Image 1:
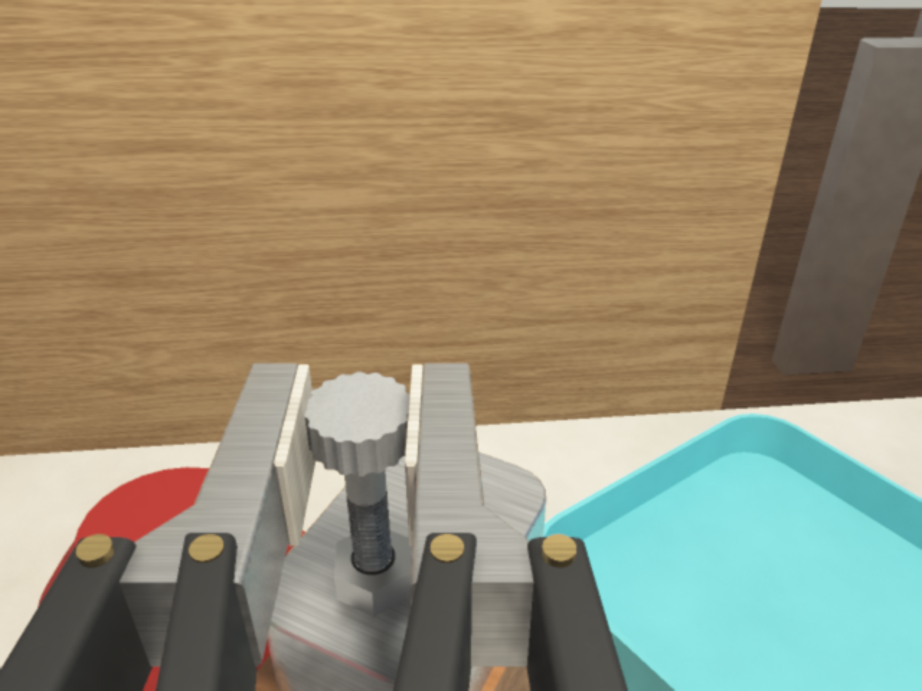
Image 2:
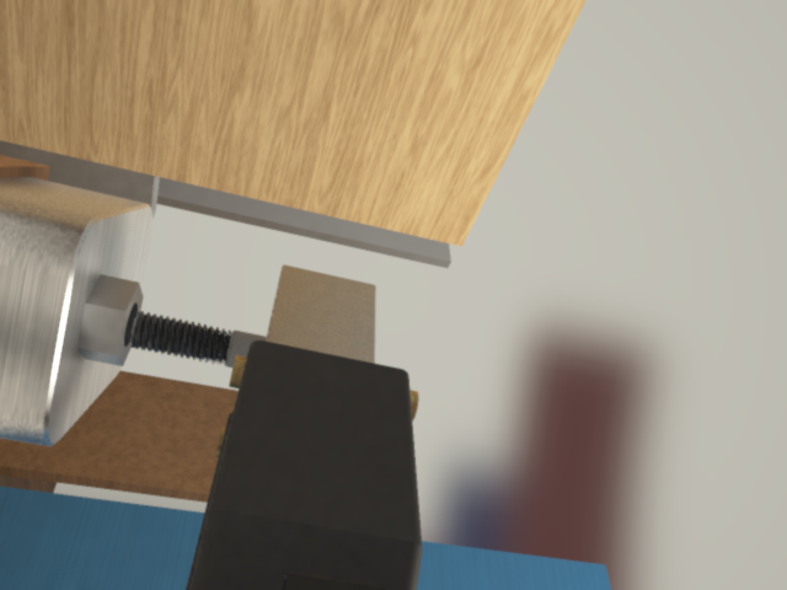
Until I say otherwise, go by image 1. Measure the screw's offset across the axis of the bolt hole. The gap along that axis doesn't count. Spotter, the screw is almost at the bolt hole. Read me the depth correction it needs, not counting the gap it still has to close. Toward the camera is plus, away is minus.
-1.0 mm
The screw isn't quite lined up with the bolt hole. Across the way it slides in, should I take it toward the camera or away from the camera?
away
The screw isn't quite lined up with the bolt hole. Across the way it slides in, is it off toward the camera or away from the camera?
toward
